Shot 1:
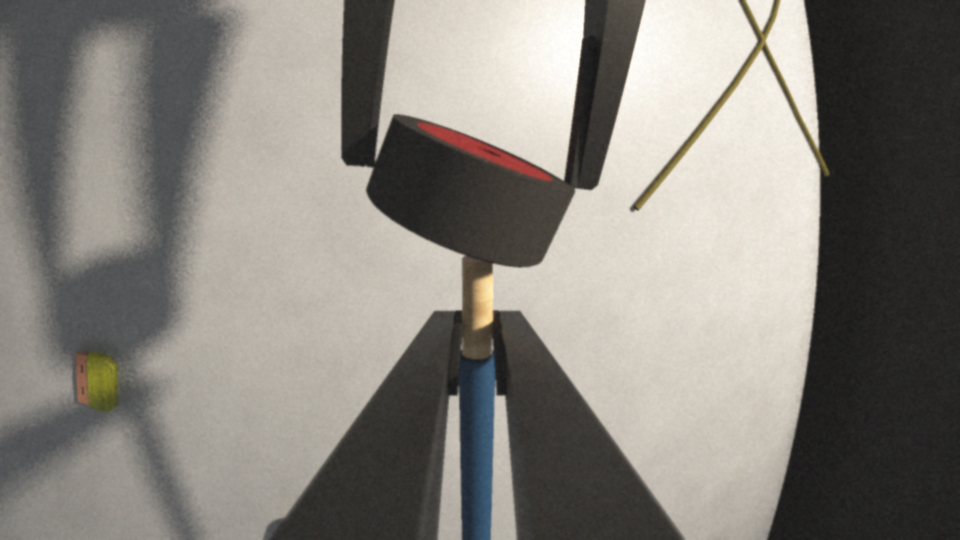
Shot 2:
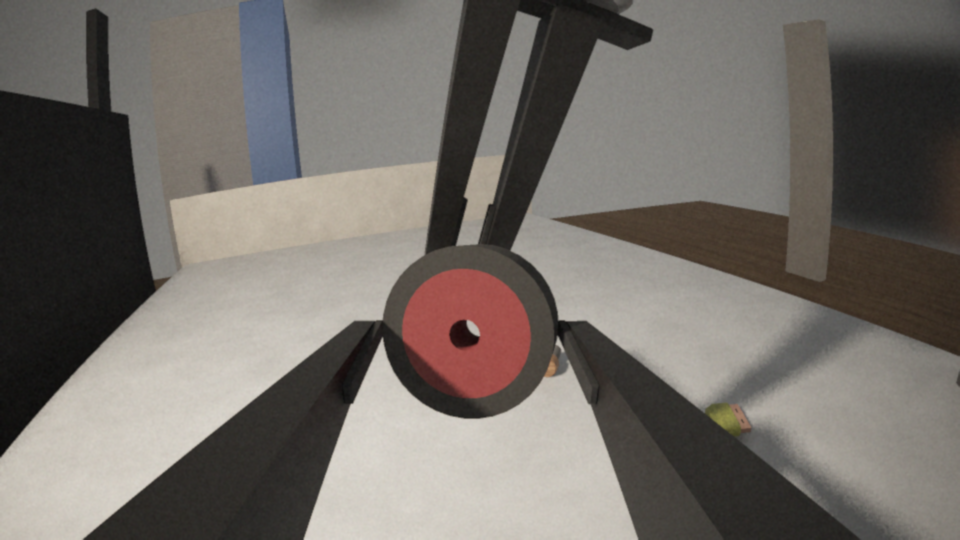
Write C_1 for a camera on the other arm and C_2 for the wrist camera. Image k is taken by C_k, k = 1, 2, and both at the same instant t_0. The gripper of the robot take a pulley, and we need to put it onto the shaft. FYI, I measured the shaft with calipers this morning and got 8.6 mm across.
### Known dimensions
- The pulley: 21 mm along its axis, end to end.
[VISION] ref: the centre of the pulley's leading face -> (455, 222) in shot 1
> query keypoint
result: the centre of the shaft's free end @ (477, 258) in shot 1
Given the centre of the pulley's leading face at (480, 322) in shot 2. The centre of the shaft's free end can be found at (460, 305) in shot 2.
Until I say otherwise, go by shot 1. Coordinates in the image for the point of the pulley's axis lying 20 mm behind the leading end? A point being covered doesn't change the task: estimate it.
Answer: (484, 153)
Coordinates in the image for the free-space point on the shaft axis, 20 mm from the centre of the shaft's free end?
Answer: (477, 184)
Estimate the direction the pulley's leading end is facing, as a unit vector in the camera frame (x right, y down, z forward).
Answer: [-0.38, 0.87, 0.32]
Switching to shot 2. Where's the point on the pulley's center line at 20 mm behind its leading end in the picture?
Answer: (465, 334)
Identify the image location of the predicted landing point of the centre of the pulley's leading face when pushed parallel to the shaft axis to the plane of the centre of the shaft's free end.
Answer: (476, 313)
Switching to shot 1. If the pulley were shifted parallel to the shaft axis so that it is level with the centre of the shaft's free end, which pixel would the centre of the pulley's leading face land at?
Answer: (455, 256)
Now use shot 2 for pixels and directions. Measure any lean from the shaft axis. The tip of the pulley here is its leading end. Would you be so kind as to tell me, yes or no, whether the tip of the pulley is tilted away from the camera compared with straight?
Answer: Yes
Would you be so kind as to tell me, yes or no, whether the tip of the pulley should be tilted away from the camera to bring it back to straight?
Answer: No
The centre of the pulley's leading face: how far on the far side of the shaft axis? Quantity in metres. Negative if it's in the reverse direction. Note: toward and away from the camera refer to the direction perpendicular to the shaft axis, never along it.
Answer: 0.0045
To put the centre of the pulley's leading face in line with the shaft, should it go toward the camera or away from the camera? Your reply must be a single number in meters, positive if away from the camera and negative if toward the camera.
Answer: -0.0045
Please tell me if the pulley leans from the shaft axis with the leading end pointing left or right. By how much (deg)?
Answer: right, 16°
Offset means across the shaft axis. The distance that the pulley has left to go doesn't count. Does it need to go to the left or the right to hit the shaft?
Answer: left
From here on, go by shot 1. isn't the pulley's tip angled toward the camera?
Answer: no
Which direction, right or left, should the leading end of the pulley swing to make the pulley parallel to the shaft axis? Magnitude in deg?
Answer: right, 22°
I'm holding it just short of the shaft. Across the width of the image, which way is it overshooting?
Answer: To the left.
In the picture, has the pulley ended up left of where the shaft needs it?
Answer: Yes
